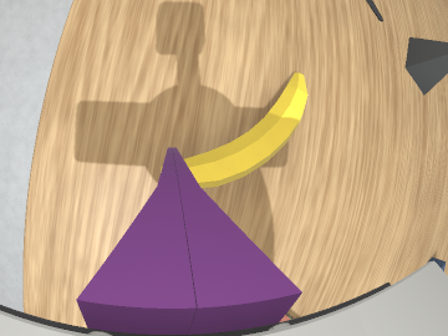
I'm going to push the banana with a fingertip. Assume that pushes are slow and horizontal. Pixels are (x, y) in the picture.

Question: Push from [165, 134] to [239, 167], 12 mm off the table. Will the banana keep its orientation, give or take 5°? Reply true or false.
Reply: false
